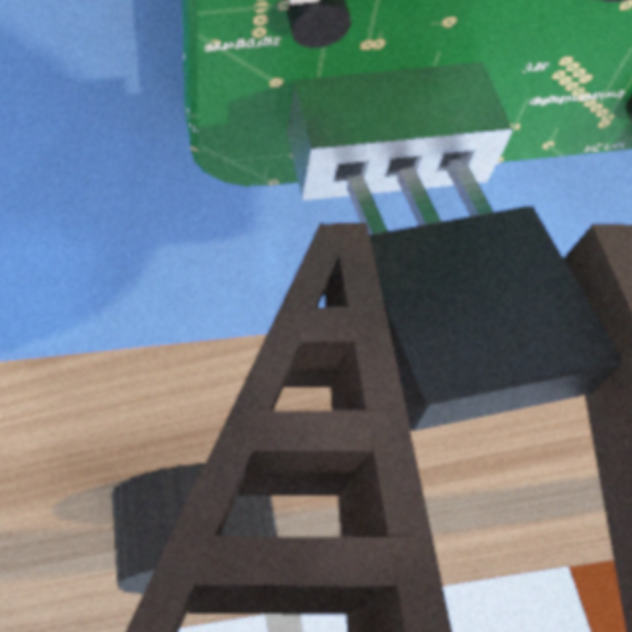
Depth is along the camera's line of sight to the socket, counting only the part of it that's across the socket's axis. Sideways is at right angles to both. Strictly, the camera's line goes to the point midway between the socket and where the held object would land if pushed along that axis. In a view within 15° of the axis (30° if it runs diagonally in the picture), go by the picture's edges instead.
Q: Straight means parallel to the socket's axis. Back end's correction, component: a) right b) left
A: b

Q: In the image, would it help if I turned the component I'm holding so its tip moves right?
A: Yes
